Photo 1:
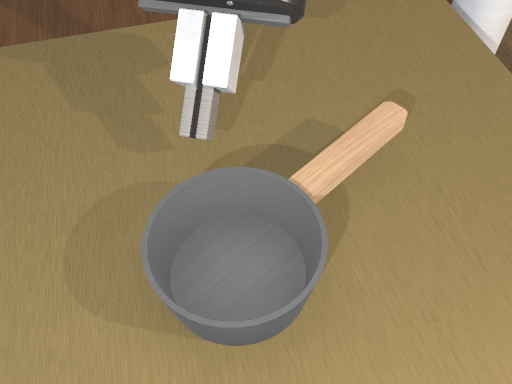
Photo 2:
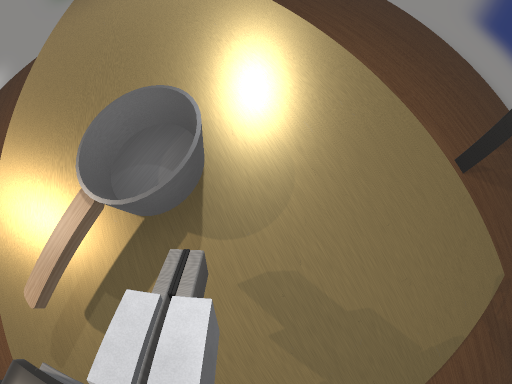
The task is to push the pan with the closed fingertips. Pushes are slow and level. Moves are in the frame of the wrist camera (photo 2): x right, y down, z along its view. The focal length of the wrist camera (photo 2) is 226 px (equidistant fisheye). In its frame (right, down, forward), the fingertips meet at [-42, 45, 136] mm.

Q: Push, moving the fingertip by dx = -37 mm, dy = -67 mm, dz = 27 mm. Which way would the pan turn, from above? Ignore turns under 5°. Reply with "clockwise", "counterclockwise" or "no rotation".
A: counterclockwise

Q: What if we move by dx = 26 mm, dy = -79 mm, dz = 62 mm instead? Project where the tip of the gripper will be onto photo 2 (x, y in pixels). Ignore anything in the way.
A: [237, 153]

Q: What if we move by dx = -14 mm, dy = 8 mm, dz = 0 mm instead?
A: [171, 271]

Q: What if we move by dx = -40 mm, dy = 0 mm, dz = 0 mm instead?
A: [136, 256]

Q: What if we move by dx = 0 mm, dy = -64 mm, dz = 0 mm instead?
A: [188, 161]
